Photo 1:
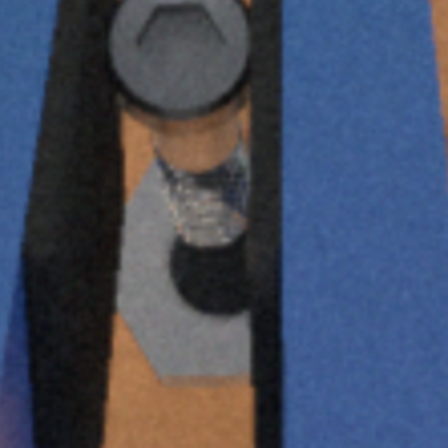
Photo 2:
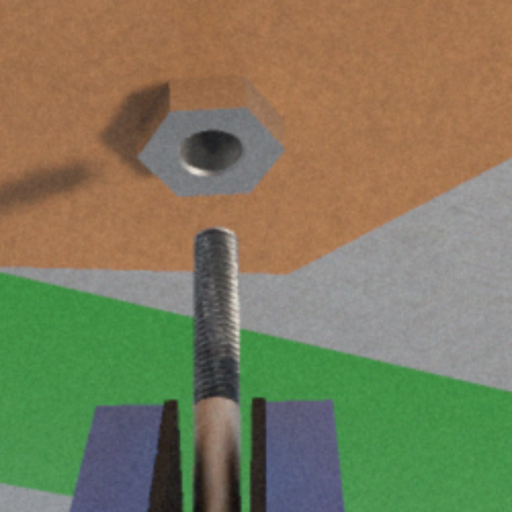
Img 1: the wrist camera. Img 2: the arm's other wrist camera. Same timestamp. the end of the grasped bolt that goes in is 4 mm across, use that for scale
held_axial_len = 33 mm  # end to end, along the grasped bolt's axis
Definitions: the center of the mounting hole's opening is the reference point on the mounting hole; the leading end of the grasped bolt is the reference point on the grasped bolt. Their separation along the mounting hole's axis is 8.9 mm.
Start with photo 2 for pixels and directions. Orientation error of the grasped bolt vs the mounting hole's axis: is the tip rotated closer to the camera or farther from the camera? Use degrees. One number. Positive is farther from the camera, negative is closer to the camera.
0
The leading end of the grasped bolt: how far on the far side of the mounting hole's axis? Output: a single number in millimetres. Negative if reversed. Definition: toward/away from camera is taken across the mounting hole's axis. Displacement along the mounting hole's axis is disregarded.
1.0
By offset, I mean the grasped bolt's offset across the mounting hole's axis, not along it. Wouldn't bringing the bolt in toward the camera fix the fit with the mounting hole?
Yes
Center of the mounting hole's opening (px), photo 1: [222, 262]
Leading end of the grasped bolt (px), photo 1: [209, 208]
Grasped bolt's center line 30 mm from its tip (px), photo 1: [183, 59]
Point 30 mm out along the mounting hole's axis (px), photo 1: [171, 134]
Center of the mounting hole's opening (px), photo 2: [211, 153]
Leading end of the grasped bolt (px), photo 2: [215, 239]
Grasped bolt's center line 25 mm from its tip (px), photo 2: [217, 487]
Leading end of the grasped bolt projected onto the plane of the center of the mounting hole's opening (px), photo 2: [211, 161]
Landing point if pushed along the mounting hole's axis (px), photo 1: [222, 242]
